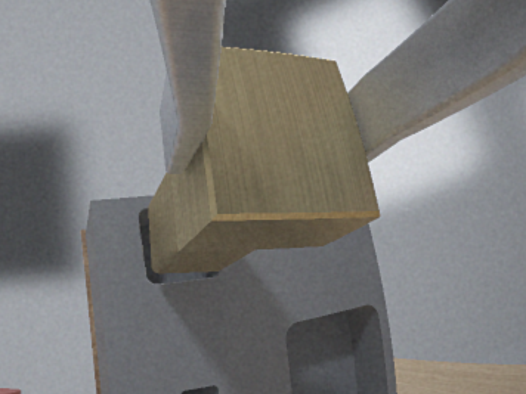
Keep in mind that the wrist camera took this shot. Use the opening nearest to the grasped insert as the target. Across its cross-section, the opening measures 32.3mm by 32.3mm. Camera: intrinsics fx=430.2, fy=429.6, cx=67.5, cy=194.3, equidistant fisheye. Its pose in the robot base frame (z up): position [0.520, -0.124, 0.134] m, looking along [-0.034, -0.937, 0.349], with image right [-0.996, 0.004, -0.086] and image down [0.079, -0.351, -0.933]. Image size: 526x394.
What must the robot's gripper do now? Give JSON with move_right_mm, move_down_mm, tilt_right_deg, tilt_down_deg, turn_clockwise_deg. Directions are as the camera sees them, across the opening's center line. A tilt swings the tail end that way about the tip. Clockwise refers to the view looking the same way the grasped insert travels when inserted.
{"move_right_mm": 0.0, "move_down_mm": 0.2, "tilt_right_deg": 0, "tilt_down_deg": 0, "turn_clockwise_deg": -5}

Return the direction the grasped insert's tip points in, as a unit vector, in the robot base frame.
[0.00, -1.00, 0.00]

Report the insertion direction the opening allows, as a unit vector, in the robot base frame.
[0.00, -1.00, 0.00]

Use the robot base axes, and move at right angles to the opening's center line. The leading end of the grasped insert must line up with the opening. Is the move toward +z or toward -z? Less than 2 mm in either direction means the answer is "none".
none
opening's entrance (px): (180, 242)
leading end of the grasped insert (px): (186, 236)
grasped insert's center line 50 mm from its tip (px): (229, 191)
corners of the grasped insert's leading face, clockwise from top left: (147, 201), (216, 201), (223, 271), (151, 273)
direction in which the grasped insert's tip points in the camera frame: [0.00, 0.35, 0.94]
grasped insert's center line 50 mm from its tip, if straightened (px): (229, 191)
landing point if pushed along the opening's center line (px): (180, 242)
